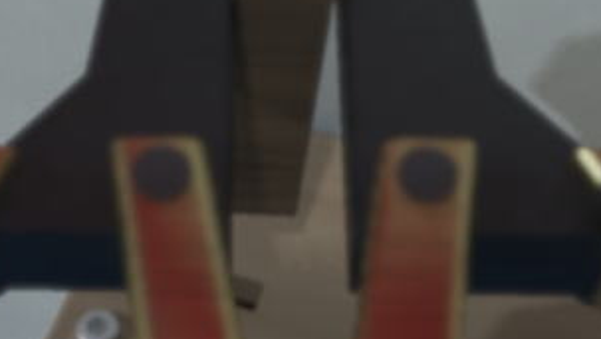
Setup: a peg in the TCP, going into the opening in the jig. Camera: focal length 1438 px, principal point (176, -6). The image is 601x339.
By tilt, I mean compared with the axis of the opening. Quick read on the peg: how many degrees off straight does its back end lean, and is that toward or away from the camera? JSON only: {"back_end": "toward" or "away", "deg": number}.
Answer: {"back_end": "toward", "deg": 3}
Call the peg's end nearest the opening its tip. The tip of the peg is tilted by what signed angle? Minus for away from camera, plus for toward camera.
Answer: -3°
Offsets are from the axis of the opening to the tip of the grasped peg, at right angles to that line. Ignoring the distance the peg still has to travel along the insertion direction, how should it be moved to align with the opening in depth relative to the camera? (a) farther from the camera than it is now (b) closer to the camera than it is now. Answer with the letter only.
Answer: b
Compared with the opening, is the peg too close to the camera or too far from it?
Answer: Too far
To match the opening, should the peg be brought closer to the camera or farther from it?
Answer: Closer
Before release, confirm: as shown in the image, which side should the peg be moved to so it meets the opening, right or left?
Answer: Left
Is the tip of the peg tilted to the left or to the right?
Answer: The tip is tilted to the left.
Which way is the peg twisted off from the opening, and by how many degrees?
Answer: Counterclockwise, 18°
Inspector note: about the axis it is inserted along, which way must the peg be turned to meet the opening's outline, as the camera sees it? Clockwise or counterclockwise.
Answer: clockwise
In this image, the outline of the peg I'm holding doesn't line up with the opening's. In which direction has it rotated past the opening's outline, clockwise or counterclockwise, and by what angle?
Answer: Counterclockwise, 18°.
